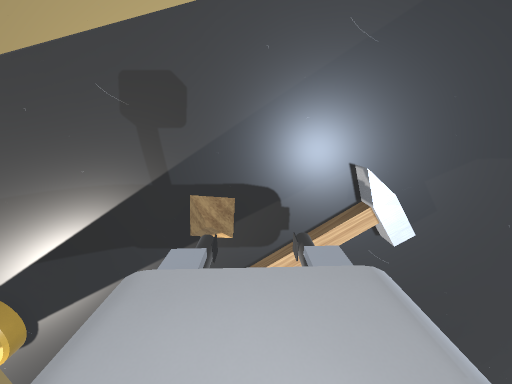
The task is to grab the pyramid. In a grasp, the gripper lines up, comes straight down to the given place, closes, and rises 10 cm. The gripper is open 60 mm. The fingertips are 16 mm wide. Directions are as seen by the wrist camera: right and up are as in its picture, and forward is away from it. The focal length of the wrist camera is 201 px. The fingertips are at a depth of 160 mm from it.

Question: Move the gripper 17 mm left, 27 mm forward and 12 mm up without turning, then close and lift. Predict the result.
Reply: A finger hits the pyramid on the way in.
